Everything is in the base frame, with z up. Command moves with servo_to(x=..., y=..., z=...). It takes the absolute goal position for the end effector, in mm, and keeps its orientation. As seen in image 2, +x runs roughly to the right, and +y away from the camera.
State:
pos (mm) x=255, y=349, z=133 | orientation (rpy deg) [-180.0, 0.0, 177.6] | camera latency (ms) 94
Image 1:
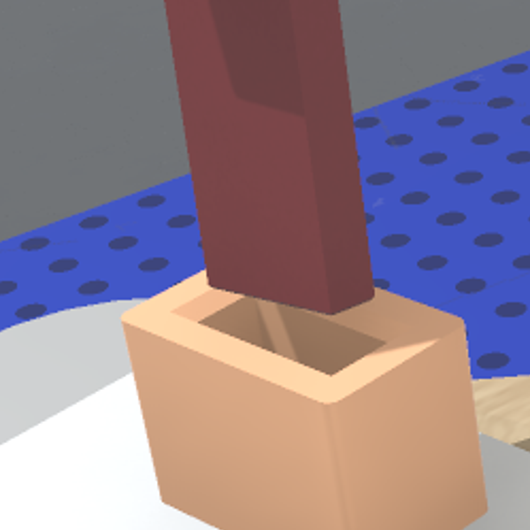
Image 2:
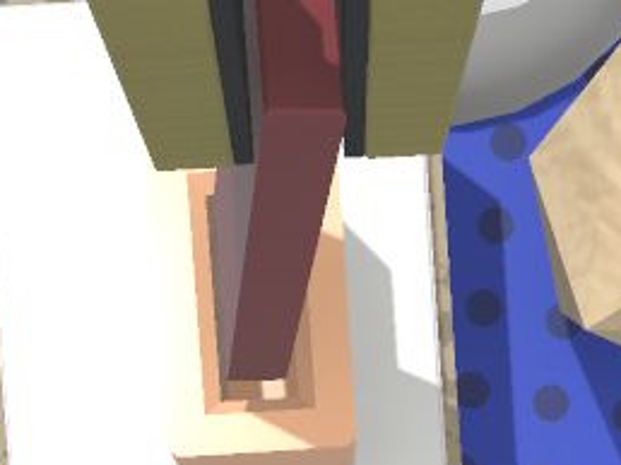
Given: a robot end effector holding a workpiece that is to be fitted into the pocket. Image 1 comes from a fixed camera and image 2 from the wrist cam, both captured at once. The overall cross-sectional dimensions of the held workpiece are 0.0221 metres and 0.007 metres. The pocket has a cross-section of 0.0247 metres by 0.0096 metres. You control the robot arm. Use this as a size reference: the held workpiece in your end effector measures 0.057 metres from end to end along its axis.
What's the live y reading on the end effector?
349
